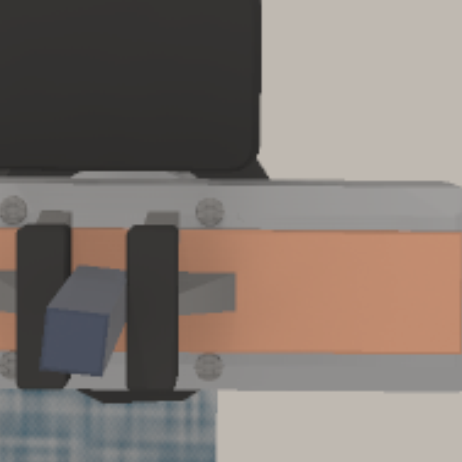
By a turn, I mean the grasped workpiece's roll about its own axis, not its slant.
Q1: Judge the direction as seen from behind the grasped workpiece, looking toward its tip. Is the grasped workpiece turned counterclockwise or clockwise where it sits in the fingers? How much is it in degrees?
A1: Counterclockwise, 6°
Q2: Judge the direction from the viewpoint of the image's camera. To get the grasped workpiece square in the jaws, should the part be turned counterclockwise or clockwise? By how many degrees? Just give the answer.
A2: Counterclockwise, 6°
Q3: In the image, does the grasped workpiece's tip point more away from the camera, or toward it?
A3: Toward
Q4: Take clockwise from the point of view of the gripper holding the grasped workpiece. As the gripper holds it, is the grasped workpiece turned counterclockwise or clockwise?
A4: Counterclockwise
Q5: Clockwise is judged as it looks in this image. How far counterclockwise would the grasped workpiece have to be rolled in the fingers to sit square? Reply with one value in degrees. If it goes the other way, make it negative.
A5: 6
